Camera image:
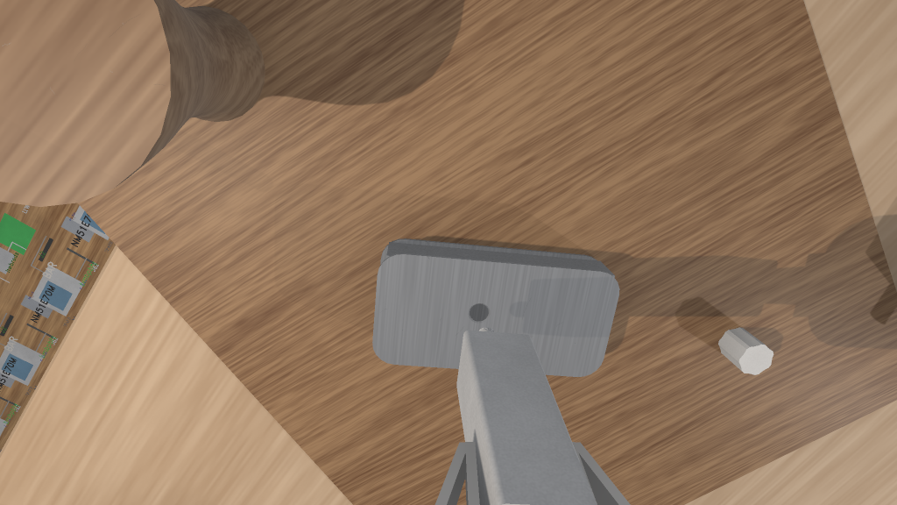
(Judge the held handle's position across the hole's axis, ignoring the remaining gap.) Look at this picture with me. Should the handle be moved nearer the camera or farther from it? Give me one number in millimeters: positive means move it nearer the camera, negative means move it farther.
-1.6 mm
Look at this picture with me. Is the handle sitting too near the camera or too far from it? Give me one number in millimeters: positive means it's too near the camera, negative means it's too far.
+1.6 mm
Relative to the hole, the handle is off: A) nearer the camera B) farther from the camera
A
